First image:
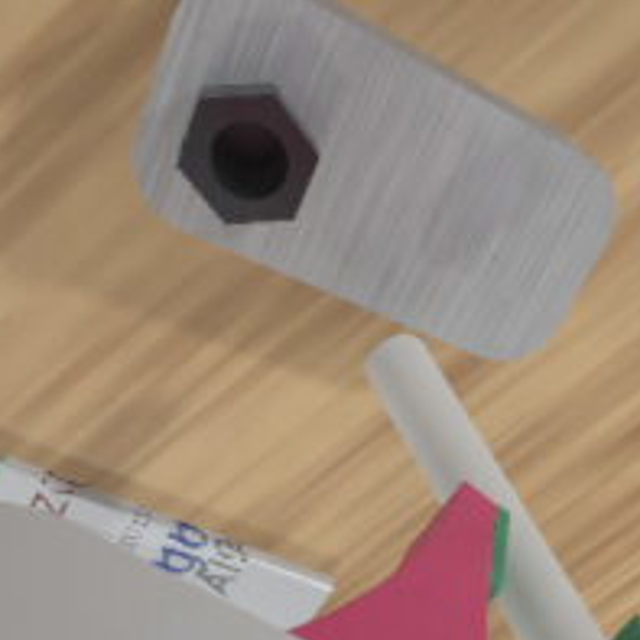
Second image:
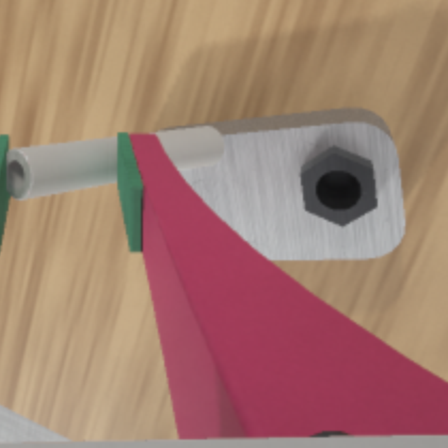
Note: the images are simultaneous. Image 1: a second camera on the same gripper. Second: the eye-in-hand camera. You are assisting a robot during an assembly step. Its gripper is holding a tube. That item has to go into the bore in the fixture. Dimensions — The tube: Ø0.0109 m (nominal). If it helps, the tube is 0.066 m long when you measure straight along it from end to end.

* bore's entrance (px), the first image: [249, 161]
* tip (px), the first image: [394, 359]
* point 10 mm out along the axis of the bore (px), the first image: [249, 181]
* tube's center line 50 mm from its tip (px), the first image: [536, 597]
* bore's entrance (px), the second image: [338, 190]
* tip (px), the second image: [207, 145]
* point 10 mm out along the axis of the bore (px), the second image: [338, 203]
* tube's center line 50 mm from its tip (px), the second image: [71, 166]
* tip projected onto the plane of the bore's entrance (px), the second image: [212, 138]
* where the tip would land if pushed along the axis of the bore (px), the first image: [389, 340]

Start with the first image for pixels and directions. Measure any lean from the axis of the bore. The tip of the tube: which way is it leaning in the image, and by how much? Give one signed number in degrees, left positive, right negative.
15°

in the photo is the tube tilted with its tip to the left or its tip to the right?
left

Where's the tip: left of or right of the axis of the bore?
right

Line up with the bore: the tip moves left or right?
left

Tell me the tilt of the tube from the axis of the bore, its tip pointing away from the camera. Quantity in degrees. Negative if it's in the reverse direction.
-24

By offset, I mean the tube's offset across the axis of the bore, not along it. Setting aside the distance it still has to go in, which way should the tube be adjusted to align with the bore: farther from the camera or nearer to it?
Nearer

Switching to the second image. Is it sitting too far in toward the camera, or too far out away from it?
Too far in toward the camera

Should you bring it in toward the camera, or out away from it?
Out away from it
